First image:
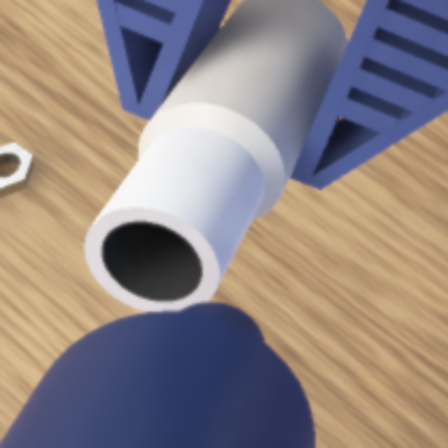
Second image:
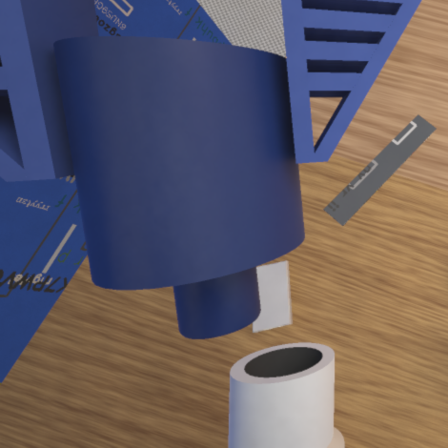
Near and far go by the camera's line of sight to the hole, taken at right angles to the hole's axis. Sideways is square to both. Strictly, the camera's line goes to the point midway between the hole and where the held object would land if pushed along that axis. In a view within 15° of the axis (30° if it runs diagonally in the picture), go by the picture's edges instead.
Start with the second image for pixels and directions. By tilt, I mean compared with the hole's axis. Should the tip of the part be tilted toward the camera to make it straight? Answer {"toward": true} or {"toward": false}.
{"toward": true}
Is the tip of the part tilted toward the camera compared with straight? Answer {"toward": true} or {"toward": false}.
{"toward": false}
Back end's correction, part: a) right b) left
a
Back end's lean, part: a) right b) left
b
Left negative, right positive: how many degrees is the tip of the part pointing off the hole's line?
6°
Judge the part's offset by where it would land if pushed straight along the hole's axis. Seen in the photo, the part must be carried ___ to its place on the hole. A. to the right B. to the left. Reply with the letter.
A
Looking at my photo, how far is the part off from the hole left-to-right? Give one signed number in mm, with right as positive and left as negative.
-7.5 mm
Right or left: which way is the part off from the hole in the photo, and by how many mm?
Left, 7.5 mm
